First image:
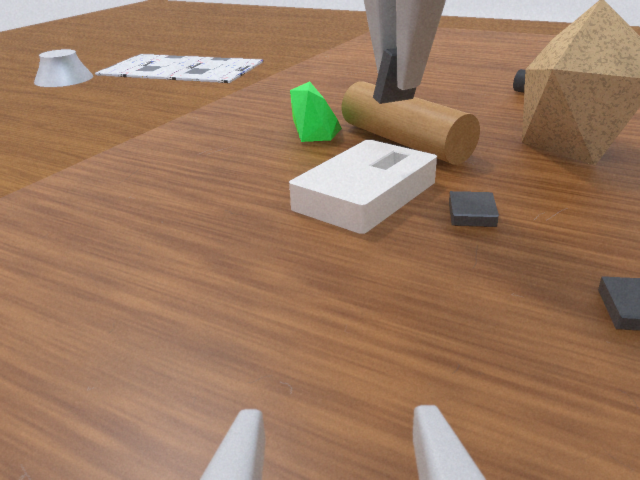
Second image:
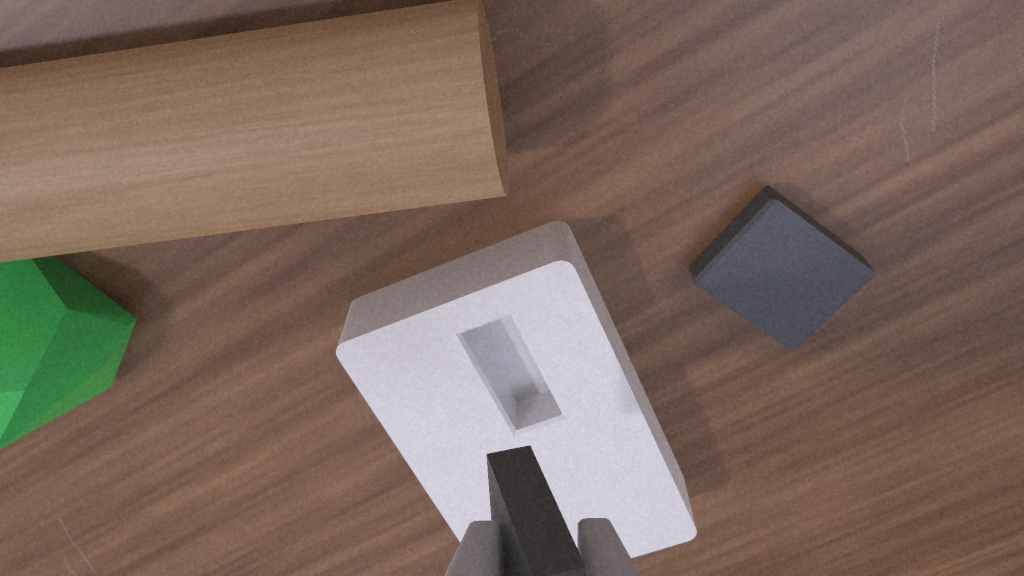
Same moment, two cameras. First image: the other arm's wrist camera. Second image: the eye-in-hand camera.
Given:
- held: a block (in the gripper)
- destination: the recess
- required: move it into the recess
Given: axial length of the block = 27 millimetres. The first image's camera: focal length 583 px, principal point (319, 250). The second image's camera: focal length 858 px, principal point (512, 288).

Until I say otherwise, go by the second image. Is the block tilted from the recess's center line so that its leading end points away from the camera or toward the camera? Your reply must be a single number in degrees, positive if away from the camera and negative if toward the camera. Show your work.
Leading end at (510, 503)
10 mm back along its center line: (528, 549)
If it were straight, that would be at (510, 554)
The difference has a component of 3.6 px toward the camera
At about 4.97 px/mm, that's 3.6 / 4.97 = 0.7 mm
Its tail end leans asin(0.7 / 10) = 4° that way, so its leading end points away from the camera
Answer: 4

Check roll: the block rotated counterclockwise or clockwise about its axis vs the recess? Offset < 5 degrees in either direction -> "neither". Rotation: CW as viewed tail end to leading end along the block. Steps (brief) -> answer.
Across its leading end, its midline runs from (494, 506) to (526, 500)
Matched to the recess, that would run from (495, 511) to (525, 495)
So it's rolled about 22° clockwise
Answer: Clockwise

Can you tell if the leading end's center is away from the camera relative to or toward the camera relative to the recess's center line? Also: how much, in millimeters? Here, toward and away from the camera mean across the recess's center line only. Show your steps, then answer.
The second image: leading end at (510, 503), recess at (513, 377)
The first image: leading end at (392, 99), recess at (390, 159)
Let g be the gap along the axis, d the offset away from the second image's camera, and s the offset to the right in the second image
s ≈ -0.3 mm
In the second image it looks 19.0 mm out along the axis: 0.59 g + 0.8 d = 19.0
In the first image it looks 30.8 mm out along the axis: 0.92 g - 0.22 d - 0.31 s = 30.8
Solving: g = 33.2 mm, d = -0.7 mm
Answer: Toward, 0.7 mm
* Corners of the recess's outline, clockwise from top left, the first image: (369, 165), (394, 150), (409, 154), (385, 169)
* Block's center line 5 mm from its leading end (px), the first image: (395, 90)
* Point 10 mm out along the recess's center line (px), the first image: (390, 142)
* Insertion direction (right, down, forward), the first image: [0.03, 0.85, 0.52]
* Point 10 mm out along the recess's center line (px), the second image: (513, 411)
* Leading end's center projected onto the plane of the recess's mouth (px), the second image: (511, 374)
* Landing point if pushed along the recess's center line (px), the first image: (390, 159)
